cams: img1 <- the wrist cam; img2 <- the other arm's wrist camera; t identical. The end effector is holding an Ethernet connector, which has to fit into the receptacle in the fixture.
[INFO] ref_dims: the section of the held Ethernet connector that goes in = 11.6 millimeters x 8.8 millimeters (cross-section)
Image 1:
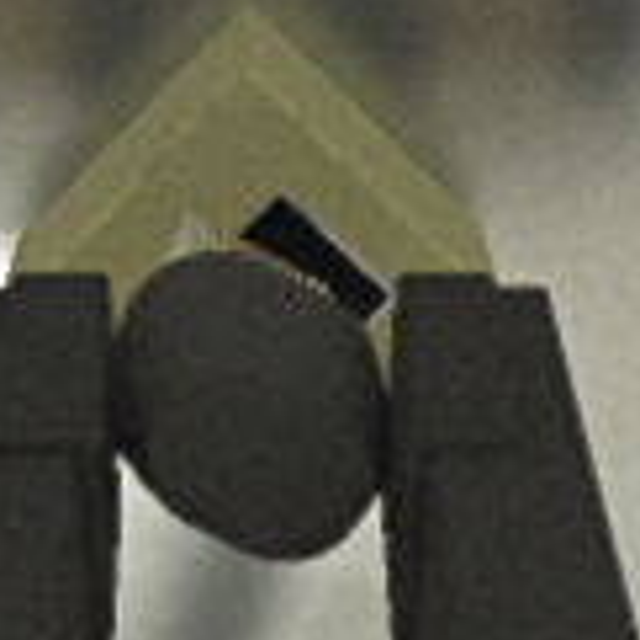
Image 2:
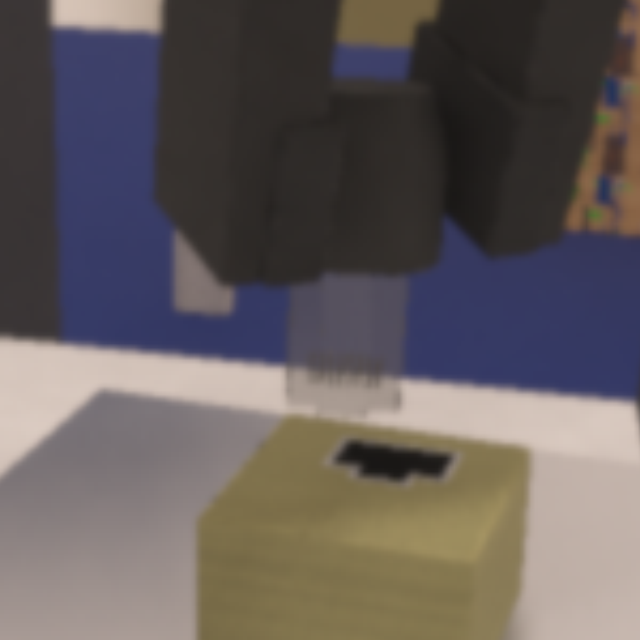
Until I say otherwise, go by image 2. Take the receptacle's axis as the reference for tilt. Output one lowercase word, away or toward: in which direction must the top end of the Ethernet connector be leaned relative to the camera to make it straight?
toward
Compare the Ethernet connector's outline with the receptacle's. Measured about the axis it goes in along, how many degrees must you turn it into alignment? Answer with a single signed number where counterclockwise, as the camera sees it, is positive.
-15 degrees
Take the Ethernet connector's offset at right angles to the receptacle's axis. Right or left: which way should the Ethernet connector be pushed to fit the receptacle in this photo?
It should be pushed to the right.
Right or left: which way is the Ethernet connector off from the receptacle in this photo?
It's off to the left.
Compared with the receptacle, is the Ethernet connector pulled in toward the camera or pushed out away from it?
Pulled in
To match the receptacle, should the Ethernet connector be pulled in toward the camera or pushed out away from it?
Pushed out
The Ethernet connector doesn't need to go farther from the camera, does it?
Yes, it does.
